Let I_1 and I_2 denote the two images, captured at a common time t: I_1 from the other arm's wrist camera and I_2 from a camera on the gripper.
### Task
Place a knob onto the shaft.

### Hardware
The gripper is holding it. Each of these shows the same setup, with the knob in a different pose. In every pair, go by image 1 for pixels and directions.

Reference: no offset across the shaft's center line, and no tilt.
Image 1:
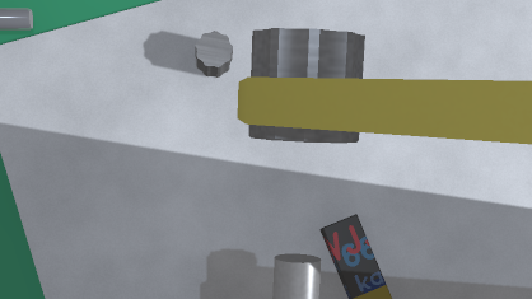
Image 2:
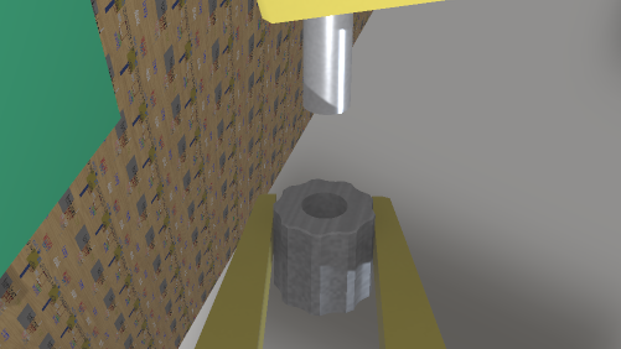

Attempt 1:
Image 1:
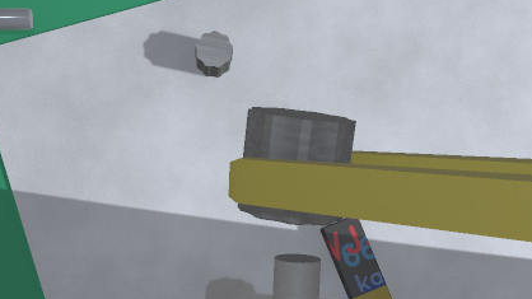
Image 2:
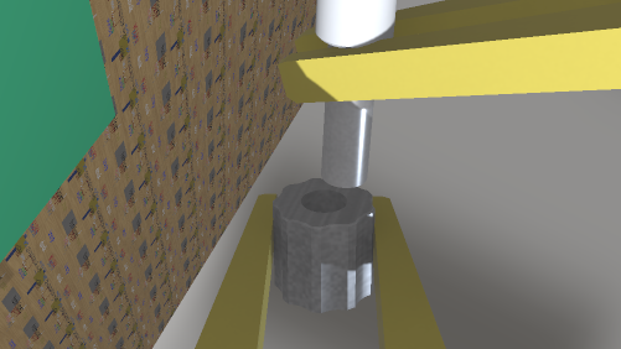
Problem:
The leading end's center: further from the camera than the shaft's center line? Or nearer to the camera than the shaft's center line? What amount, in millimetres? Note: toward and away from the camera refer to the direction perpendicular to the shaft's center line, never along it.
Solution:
Further, 4 mm

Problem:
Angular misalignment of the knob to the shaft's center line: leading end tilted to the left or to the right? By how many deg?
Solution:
Left, 4°

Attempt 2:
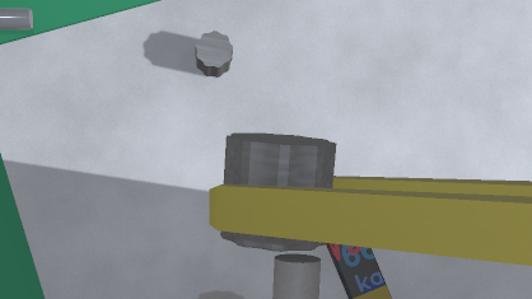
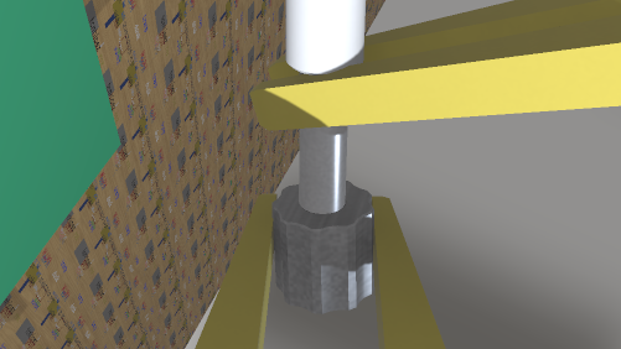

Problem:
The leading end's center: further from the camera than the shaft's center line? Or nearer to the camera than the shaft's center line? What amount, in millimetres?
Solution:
Further, 1 mm

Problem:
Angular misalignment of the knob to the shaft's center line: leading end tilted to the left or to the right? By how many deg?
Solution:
Left, 2°
